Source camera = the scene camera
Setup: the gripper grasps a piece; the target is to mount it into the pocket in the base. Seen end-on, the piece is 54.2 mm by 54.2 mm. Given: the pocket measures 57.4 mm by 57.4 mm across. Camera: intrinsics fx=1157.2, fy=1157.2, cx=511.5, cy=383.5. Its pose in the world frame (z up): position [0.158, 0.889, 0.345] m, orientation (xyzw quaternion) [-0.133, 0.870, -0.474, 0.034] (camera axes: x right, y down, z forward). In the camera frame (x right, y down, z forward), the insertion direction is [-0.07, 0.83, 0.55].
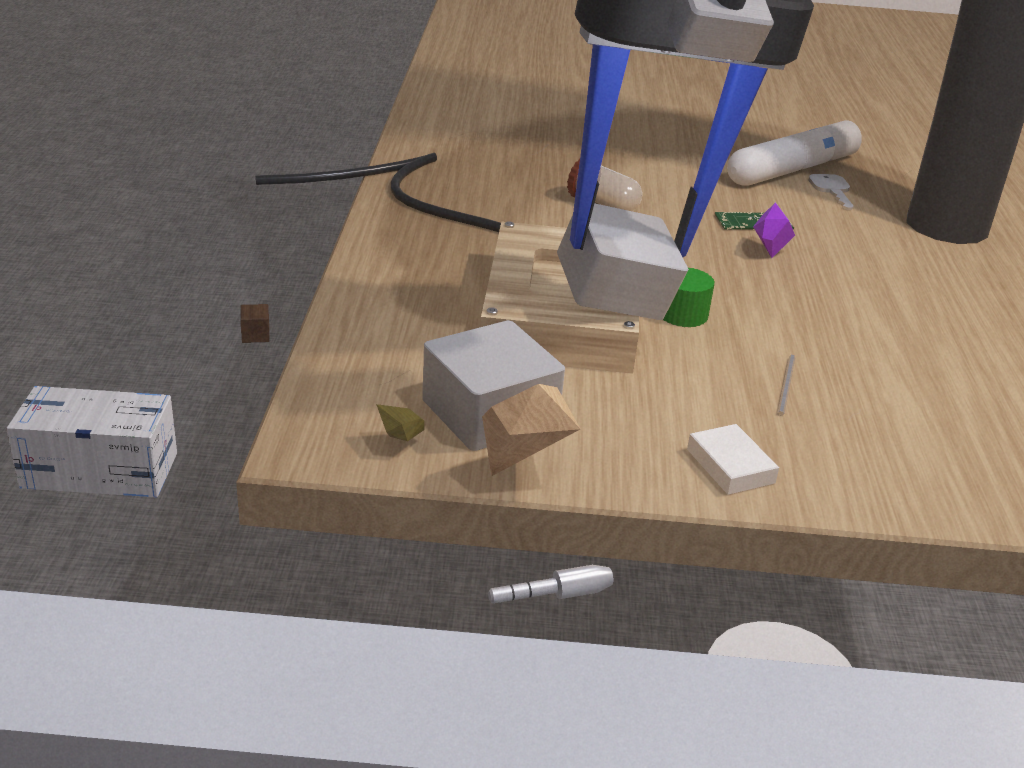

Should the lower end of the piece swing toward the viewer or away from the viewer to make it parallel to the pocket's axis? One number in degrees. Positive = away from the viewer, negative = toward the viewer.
-2

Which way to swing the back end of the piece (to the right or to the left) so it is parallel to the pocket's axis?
Left

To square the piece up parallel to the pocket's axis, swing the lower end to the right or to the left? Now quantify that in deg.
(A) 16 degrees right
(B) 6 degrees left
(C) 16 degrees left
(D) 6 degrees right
A

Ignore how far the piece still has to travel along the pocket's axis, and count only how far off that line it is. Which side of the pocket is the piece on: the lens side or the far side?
the lens side

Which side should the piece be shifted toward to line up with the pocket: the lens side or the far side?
the far side

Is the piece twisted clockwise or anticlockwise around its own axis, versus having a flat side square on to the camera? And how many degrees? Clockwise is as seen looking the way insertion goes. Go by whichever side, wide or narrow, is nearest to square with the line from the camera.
28 degrees anticlockwise

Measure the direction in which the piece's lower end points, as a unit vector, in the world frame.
[0.27, 0.01, -0.96]

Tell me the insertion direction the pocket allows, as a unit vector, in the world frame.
[0.00, 0.00, -1.00]

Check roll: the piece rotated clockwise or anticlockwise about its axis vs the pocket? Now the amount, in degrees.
17 degrees anticlockwise

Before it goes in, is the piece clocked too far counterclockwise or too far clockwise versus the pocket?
counterclockwise

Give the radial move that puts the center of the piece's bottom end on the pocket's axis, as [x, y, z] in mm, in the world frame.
[21.1, -24.3, 0.0]

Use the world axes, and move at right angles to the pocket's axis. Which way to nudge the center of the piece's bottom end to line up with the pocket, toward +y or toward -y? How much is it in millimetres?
24 mm -y
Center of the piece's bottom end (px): [609, 285]
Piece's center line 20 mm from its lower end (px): [622, 256]
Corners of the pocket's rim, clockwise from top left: [535, 247], [628, 257], [628, 302], [528, 292]
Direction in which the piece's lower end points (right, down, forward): [-0.33, 0.75, 0.57]
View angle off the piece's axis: 62 degrees
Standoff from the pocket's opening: 9 mm
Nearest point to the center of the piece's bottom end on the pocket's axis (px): [581, 260]
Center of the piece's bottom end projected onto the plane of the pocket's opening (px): [607, 299]
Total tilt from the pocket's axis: 16 degrees
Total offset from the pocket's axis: 32 mm
